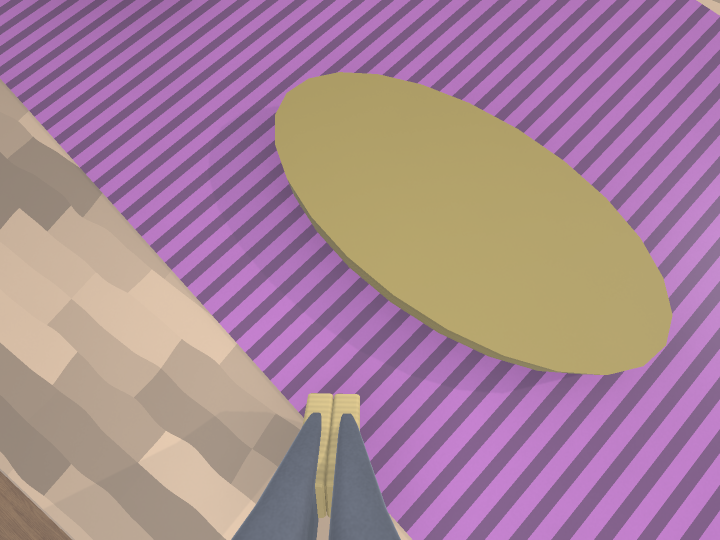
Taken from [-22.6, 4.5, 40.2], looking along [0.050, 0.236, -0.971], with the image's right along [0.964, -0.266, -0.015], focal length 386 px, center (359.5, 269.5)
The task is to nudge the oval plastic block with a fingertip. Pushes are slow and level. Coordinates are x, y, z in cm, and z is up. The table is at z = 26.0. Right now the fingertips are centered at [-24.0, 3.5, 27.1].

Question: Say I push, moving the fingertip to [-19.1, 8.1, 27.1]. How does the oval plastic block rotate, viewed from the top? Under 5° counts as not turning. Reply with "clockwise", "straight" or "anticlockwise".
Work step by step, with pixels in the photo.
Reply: The push goes from [334, 409] to [435, 238].
In the photo, it goes mostly up.
The center of mass is at [454, 215].
The push's line passes through the center of mass.
Pushing up, through the center of mass, slides it with almost no turn.
Answer: straight

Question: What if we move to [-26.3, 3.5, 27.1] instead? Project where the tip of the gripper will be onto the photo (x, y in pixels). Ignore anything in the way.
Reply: [263, 429]

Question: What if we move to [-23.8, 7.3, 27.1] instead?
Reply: [309, 294]

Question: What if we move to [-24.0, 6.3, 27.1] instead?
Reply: [313, 323]

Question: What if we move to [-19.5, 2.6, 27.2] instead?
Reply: [475, 399]
